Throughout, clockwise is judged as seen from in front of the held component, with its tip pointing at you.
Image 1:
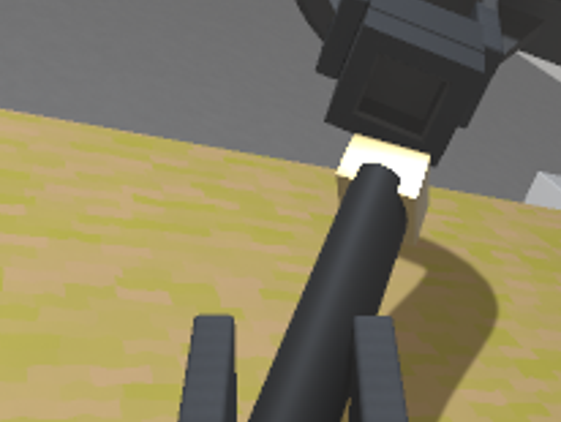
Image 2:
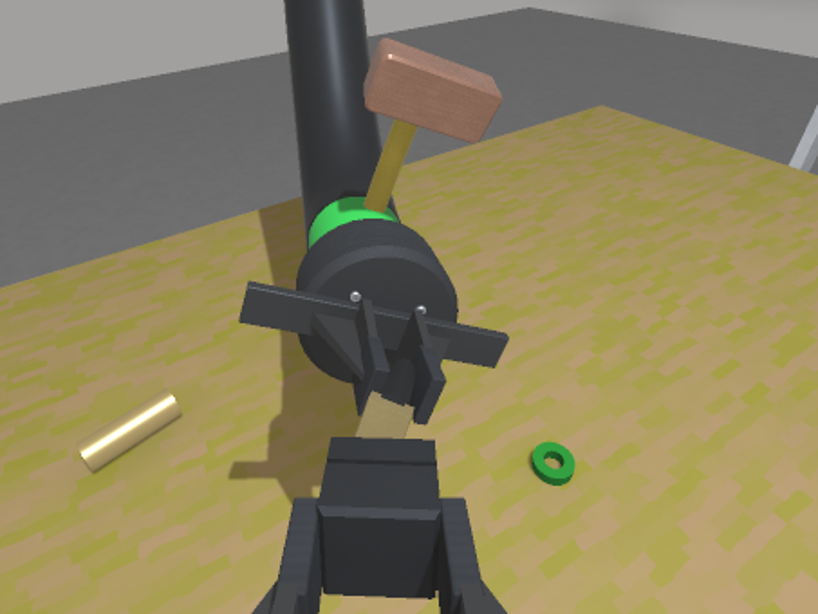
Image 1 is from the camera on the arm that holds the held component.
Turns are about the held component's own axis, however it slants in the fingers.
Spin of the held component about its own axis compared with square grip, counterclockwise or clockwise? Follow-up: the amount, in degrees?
clockwise, 6°
